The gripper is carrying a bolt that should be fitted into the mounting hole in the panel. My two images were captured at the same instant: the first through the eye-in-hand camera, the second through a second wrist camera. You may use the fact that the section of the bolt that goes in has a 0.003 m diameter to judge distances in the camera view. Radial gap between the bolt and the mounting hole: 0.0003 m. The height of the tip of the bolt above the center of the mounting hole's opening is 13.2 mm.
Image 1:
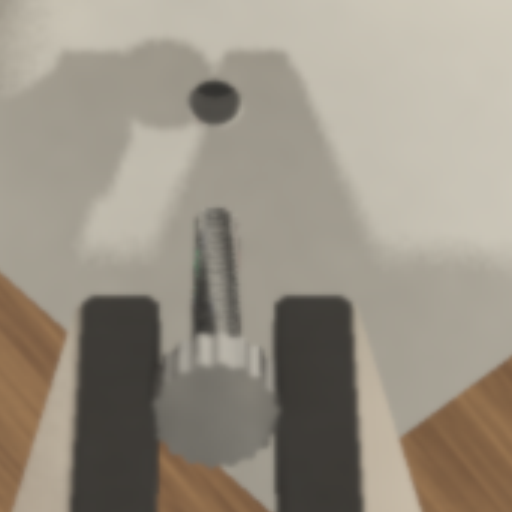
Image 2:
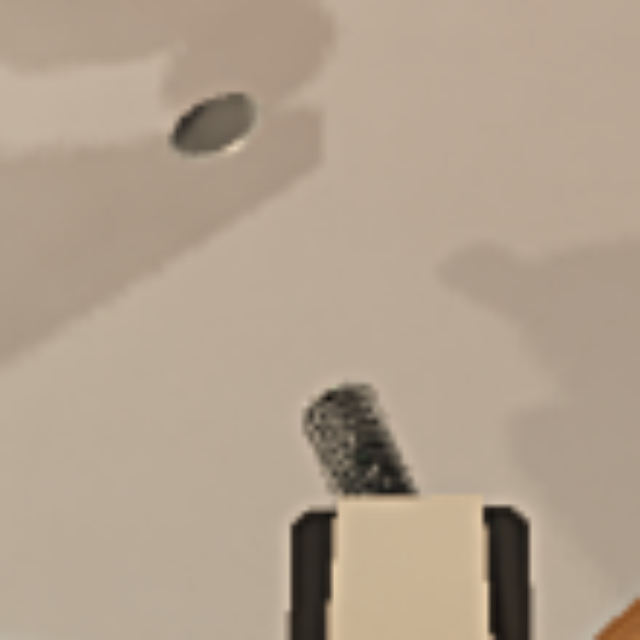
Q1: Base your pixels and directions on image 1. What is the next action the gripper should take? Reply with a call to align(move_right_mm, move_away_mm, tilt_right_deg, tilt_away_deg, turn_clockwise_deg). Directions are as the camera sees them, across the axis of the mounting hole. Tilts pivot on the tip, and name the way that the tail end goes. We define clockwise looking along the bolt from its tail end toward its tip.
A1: align(0.0, -0.1, 0, 0, 0)
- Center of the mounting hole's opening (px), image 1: (215, 104)
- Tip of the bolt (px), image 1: (216, 224)
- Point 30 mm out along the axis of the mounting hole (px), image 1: (215, 415)
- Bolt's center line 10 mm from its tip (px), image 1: (215, 332)
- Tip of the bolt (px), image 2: (336, 405)
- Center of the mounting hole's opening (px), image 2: (216, 128)
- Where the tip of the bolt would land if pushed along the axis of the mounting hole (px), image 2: (214, 129)
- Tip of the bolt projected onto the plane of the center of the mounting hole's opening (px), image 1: (215, 105)
